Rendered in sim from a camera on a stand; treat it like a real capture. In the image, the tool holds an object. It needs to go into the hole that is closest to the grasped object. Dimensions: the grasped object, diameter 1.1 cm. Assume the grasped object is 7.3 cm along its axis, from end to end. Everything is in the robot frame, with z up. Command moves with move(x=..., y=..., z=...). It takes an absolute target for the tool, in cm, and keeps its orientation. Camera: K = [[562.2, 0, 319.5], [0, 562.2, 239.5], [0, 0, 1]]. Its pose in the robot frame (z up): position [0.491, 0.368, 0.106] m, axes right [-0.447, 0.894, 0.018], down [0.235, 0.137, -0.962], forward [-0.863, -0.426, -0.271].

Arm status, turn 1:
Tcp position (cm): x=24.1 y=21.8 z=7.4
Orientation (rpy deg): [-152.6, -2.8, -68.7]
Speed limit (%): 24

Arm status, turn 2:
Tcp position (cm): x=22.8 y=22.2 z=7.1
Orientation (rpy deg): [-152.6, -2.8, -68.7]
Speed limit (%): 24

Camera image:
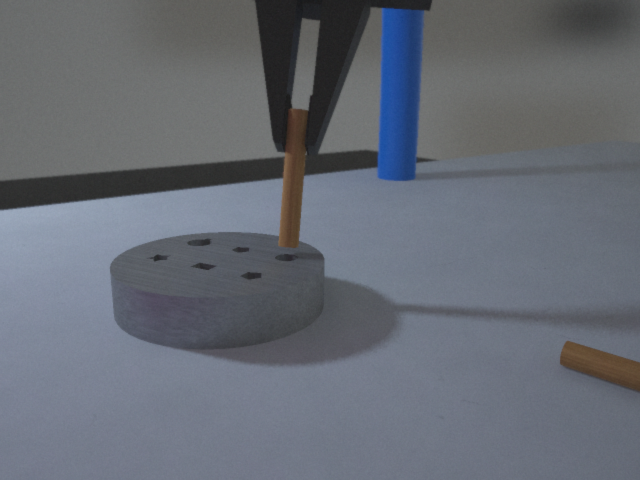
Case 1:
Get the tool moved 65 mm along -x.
move(x=16.3, y=22.2, z=7.1)
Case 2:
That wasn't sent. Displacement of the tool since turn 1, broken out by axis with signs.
x=-1.3 y=0.4 z=-0.3
